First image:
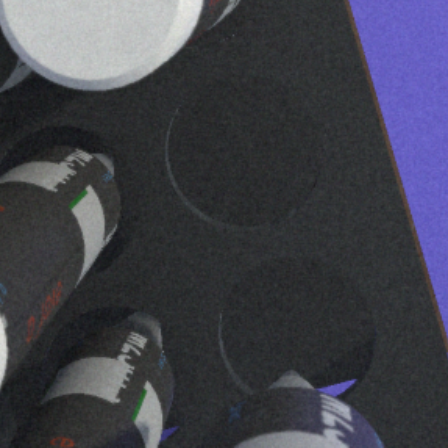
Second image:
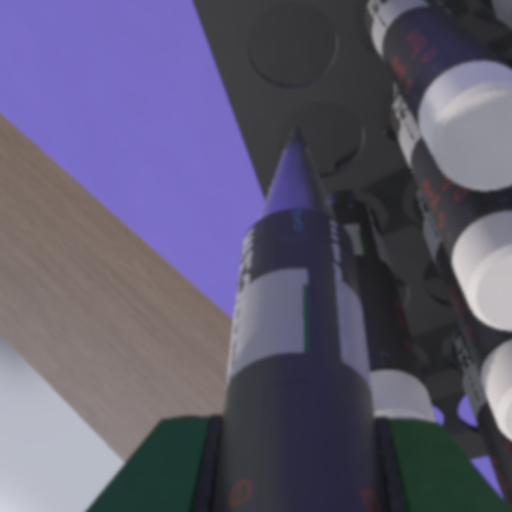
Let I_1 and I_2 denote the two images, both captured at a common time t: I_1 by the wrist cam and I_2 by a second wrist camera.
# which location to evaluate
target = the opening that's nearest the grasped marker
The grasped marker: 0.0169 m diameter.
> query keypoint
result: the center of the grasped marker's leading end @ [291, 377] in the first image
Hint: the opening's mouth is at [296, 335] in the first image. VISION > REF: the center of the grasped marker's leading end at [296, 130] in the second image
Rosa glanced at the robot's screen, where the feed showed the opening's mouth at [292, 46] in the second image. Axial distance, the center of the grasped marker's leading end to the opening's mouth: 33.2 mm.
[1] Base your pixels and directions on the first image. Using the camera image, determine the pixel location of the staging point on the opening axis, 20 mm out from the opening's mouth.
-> [292, 391]
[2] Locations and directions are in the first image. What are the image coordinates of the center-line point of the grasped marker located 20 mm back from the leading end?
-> [291, 435]
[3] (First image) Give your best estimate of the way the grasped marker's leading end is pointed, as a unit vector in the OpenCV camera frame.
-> [0.03, 0.08, 1.00]
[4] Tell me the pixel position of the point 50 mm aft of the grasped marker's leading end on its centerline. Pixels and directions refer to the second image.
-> [298, 342]
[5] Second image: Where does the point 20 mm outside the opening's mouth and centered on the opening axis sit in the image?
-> [295, 74]
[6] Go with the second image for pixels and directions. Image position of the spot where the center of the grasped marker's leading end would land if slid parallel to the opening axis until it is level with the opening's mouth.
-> [291, 72]
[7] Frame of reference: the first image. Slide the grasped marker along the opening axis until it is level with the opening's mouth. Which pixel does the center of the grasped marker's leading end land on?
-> [298, 287]
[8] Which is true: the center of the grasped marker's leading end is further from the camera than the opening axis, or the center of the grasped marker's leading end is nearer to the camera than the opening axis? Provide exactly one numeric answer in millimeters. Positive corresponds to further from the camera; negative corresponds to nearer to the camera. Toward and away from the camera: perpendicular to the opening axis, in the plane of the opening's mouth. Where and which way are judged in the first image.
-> -7
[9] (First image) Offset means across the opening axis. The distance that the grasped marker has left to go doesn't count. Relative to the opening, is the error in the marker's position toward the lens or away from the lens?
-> Toward the lens
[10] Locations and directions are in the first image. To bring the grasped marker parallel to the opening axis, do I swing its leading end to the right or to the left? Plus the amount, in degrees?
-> right, 1°
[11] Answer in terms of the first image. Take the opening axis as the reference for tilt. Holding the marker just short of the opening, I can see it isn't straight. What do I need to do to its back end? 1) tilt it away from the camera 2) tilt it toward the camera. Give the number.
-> 1
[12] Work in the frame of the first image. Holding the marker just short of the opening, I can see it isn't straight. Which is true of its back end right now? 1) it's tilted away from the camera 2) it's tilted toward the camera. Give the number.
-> 2
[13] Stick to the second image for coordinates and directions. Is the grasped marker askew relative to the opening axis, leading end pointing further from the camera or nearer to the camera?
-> nearer
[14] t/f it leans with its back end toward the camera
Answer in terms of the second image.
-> false
